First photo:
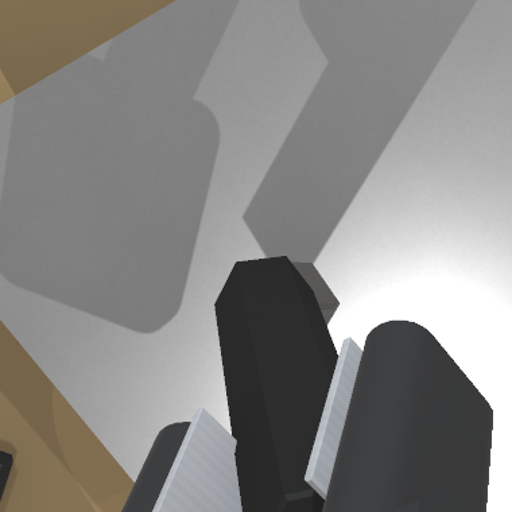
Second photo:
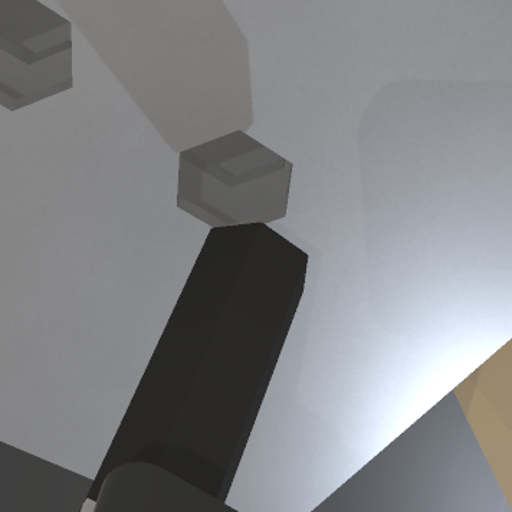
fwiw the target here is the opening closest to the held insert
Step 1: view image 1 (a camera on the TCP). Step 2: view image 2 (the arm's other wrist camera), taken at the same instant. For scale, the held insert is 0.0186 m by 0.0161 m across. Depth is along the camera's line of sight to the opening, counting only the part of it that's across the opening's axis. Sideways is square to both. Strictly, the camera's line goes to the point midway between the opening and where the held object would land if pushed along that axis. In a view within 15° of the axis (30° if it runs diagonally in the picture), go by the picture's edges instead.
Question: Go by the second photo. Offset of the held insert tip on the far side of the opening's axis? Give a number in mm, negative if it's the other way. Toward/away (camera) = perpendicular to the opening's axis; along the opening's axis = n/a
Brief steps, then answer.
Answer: The second photo: tip at [259, 257], opening at [234, 185]
The first photo: tip at [264, 296], opening at [289, 302]
Let g be the gap along the axis, d the offset away from the second photo's camera, and s the offset to the right in the second photo
s ≈ 4.4 mm
In the second photo it looks 11.4 mm out along the axis: 0.55 g + 0.83 d - 0.02 s = 11.4
In the first photo it looks 1.0 mm out along the axis: 0.49 g - 0.87 d + 0.05 s = 1.0
Solving: g = 12.0 mm, d = 5.9 mm
So: 5.9
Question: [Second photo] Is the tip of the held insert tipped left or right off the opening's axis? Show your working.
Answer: Tip at [259, 257]
30 mm back along its center line: [197, 406]
If it were straight, that would be at [258, 387]
The difference has a component of 61.3 px left
At about 7.03 px/mm, that's 61.3 / 7.03 = 8.7 mm
Its back end leans asin(8.7 / 30) = 17° that way, so its tip points right
So: Right
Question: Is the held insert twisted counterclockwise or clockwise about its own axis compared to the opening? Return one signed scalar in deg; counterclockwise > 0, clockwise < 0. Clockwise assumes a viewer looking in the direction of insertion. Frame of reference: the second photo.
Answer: 1
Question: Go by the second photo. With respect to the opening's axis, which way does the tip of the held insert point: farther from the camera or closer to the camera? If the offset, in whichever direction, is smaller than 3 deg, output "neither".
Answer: Closer
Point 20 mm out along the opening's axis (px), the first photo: [263, 349]
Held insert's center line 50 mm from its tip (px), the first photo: [296, 419]
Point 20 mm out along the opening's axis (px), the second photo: [231, 258]
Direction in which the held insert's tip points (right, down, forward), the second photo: [0.24, -0.77, 0.59]
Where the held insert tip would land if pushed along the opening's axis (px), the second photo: [259, 215]
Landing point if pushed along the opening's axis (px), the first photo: [280, 271]
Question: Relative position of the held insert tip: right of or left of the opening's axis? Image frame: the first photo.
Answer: Left
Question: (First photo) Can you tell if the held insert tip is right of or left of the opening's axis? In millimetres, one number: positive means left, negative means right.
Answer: 4.8
